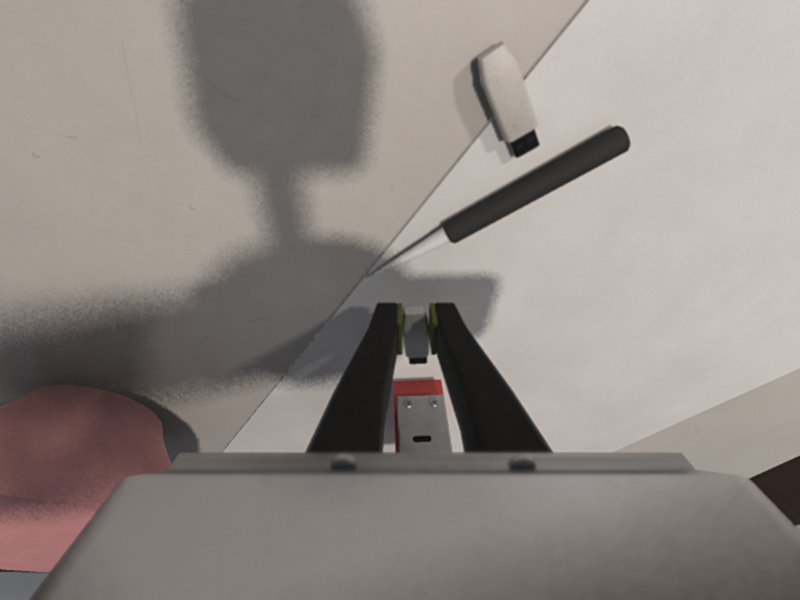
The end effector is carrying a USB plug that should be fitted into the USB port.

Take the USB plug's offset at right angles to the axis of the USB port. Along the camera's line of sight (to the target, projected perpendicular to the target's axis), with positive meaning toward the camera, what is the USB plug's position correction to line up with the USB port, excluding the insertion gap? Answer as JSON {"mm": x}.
{"mm": 18.0}
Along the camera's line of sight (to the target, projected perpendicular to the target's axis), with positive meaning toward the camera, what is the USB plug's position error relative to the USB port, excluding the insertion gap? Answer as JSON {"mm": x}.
{"mm": -18.0}
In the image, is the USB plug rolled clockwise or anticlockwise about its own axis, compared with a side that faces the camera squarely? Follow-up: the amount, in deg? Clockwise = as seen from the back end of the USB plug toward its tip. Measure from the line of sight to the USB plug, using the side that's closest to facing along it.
2° clockwise
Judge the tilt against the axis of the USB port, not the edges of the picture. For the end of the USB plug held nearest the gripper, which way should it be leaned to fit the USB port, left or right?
right
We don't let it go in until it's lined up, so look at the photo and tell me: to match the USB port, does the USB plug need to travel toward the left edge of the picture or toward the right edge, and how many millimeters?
Toward the right edge, 4.2 mm
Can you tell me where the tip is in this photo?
(418, 362)
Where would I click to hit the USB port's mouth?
(422, 438)
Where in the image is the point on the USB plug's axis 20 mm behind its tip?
(415, 332)
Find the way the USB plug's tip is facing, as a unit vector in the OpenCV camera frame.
[0.08, 0.73, 0.68]
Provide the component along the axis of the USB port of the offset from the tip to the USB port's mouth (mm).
34.5
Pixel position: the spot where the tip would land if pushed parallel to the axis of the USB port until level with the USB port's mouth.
(416, 404)
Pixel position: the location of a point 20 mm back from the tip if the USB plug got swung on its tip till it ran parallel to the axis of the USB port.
(419, 331)
